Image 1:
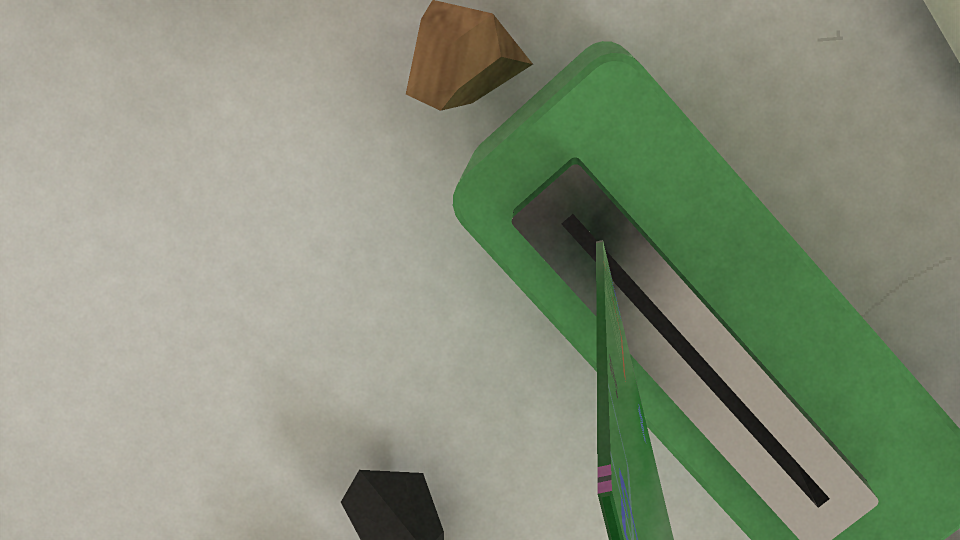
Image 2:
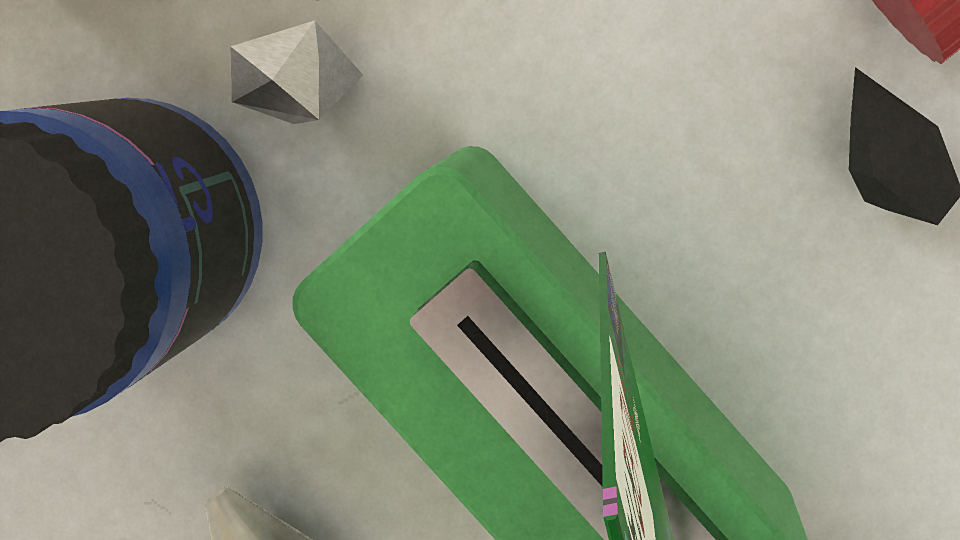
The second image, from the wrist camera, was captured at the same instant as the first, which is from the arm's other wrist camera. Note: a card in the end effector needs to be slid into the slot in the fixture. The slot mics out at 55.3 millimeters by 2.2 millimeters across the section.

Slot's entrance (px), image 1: (698, 363)
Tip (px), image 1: (645, 435)
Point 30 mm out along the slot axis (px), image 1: (726, 441)
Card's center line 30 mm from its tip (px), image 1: (657, 527)
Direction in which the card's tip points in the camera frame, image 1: [0.09, -0.20, 0.98]
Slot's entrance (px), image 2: (590, 463)
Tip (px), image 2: (648, 446)
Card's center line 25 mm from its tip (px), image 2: (657, 521)
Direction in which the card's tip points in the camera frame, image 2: [0.09, -0.20, 0.98]
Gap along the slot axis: 11.2 mm
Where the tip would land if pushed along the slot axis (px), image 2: (647, 421)
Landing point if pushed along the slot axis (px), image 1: (640, 407)
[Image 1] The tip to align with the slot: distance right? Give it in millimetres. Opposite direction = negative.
9.4
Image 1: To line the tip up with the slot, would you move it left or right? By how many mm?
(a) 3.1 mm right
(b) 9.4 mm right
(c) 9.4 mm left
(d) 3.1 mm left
b
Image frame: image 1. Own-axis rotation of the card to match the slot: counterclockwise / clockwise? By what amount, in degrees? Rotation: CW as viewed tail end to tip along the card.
Counterclockwise, 28°
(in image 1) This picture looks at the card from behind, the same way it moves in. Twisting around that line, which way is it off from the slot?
Clockwise.
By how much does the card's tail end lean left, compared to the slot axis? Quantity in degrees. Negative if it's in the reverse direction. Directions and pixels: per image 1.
1
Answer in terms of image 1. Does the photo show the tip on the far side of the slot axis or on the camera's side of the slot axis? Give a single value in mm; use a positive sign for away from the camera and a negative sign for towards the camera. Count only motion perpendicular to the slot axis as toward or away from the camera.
4.1
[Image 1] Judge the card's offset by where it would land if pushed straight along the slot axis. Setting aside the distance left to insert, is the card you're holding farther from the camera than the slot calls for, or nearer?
Farther
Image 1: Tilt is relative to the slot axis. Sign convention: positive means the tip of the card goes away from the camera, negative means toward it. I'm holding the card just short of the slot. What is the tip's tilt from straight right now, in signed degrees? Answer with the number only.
2
